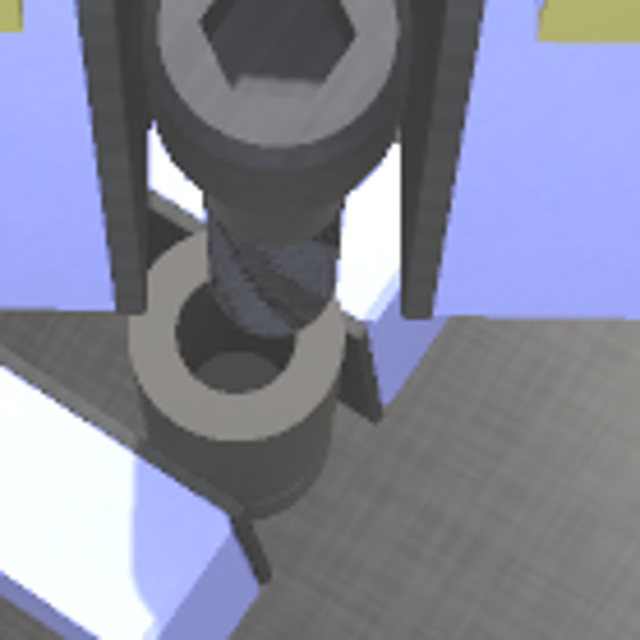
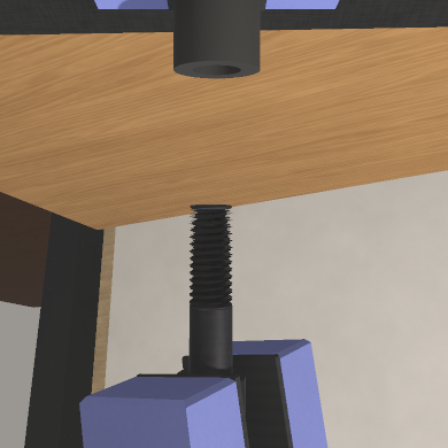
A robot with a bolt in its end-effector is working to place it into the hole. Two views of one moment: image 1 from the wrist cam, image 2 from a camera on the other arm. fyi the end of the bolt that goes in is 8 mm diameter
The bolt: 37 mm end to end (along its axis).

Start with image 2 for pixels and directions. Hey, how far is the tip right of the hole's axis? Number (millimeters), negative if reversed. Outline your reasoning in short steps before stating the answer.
Tip at [210, 205], hole at [216, 70]
Gap along the axis ≈ 24.1 mm
Pushed straight in, it lands at [211, 74]
Its miss has a component of 5.9 px left
Scale that way ≈ 5.49 px/mm
Offset = 5.9 / 5.49 = 1.1 mm
Answer: -1.1

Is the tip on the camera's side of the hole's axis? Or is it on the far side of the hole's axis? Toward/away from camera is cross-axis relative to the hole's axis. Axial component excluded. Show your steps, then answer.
Image 2: tip at [210, 205], hole at [216, 70]
Image 1: tip at [272, 275], hole at [236, 333]
Let g be the gap along the axis, d the offset away from image 2's camera, and s the offset to the right in image 2
s ≈ -1.1 mm
In image 2 it looks 24.4 mm out along the axis: 0.98 g + 0.2 d = 24.4
In image 1 it looks 2.4 mm across the axis (right is positive): 0.8 d + 0.6 s = 2.4
Solving: g = 24.1 mm, d = 3.8 mm
Answer: far side

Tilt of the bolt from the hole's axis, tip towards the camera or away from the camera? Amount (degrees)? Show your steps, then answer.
If it were straight, the bolt would be seen about 92° from end-on
It's seen about 92° from end-on
Its tail end leans 92 - 92 = 0°
Answer: 0°
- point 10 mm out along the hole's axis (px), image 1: [234, 293]
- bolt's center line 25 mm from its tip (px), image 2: [210, 345]
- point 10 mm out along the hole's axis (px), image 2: [216, 125]
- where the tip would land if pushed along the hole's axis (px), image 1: [270, 375]

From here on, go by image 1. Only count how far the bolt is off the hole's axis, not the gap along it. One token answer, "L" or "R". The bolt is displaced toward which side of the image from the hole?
R

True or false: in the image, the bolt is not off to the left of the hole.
True

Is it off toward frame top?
No

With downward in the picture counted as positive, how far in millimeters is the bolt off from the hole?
+3.0 mm
